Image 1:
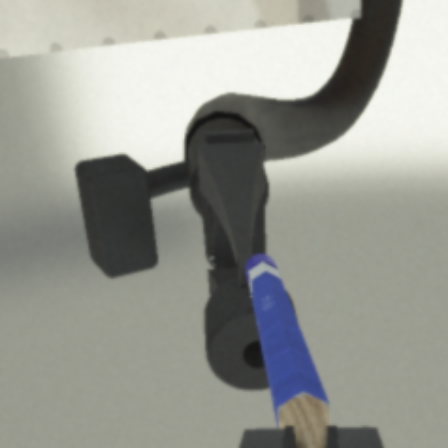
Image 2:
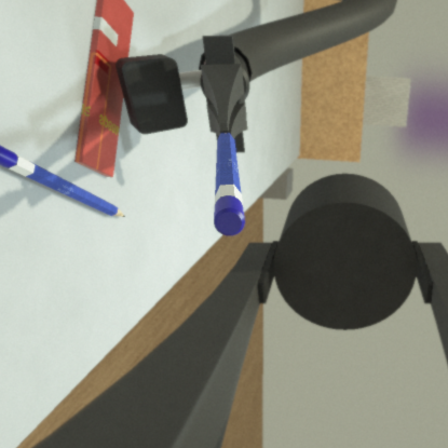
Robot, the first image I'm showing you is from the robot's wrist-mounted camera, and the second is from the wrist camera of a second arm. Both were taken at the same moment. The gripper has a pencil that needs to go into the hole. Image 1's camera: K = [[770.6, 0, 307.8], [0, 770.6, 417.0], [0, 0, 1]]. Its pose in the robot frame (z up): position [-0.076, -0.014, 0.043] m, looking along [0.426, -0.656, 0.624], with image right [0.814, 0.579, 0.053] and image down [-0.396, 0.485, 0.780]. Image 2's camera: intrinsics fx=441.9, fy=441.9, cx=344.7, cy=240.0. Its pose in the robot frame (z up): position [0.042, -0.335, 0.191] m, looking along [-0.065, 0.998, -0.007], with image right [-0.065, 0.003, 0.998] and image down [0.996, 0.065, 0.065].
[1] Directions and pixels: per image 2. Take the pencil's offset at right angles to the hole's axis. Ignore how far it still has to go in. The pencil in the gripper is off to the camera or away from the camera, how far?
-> Away from the camera, 13.2 mm.

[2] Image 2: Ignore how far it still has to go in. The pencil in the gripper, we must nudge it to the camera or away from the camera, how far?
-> To the camera, 13.2 mm.

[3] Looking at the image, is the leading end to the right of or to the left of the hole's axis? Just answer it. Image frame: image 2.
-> left

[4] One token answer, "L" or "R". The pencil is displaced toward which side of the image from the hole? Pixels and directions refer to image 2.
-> L

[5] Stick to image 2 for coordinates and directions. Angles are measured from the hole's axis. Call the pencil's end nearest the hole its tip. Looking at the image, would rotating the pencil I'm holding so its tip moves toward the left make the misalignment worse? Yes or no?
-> No

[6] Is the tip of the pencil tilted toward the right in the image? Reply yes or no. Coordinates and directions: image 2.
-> yes

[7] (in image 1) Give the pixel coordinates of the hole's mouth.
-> (259, 354)

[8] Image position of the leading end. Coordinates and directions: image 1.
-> (260, 268)

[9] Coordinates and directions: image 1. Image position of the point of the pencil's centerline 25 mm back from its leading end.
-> (265, 286)

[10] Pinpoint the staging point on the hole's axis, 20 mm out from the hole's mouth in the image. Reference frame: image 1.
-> (264, 387)

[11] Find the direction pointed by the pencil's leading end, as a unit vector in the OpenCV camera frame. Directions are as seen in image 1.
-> [-0.11, -0.37, 0.92]

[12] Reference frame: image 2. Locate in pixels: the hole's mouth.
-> (347, 232)

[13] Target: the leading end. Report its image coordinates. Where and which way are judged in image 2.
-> (229, 223)

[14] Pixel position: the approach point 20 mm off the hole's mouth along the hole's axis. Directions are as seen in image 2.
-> (347, 209)

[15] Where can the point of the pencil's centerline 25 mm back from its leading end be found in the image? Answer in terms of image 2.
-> (228, 197)

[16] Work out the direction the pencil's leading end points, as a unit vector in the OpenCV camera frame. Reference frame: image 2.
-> [0.25, 0.41, -0.88]

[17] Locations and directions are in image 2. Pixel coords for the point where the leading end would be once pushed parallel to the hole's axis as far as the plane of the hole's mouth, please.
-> (220, 236)

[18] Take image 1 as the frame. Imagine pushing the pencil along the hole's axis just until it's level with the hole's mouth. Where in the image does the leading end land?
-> (258, 254)
